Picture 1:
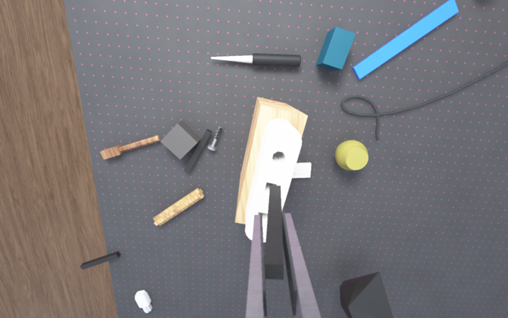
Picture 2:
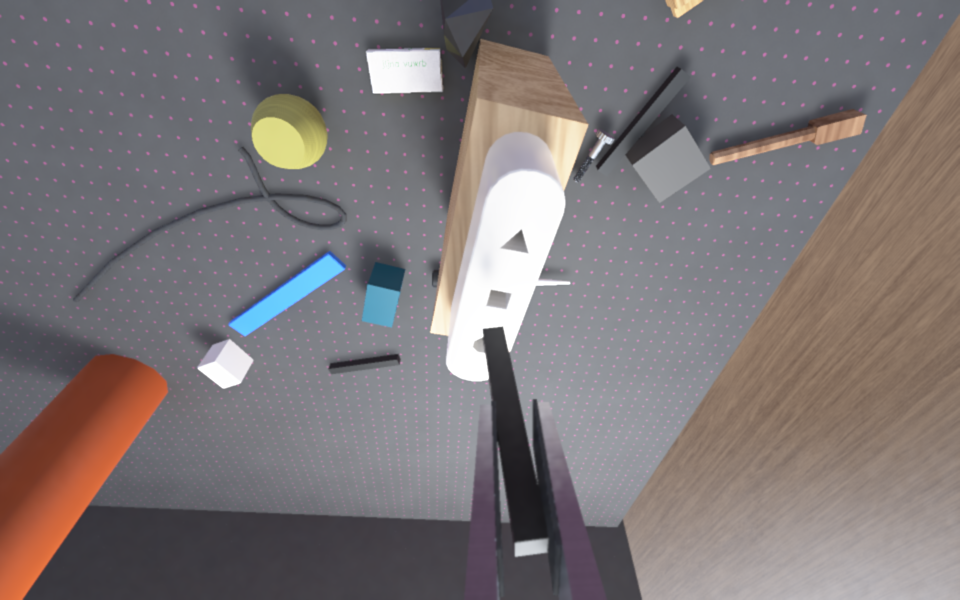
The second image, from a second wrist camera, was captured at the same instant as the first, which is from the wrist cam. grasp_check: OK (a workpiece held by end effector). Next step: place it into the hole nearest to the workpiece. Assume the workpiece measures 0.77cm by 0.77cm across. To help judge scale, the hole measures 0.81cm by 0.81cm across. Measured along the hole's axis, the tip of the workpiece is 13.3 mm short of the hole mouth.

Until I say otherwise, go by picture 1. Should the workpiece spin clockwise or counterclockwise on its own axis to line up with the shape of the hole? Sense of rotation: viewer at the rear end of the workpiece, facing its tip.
clockwise
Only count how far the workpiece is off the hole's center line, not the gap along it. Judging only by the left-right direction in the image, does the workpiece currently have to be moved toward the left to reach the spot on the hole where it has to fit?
Yes
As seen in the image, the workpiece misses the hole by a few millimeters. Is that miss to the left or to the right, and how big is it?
To the right, 3 mm
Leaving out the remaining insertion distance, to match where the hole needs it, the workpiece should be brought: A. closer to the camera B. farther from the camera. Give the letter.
B
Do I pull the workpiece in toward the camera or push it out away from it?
Push it out away from the camera, 4 mm.
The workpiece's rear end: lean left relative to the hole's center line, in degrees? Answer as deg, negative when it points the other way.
6
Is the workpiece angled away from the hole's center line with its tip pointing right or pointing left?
right
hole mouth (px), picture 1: (270, 188)
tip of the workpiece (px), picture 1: (275, 190)
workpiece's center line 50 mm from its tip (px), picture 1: (274, 239)
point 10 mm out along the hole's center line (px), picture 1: (271, 194)
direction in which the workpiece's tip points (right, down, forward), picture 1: [0.10, -0.33, 0.94]
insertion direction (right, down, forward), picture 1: [-0.01, -0.32, 0.95]
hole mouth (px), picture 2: (498, 299)
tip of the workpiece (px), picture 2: (493, 334)
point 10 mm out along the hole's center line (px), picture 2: (499, 318)
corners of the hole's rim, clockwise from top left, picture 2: (490, 289), (512, 293), (506, 309), (485, 306)
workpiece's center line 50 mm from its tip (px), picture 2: (517, 467)
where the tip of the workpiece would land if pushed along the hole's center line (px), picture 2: (492, 309)
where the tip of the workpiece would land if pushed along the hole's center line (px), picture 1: (273, 182)
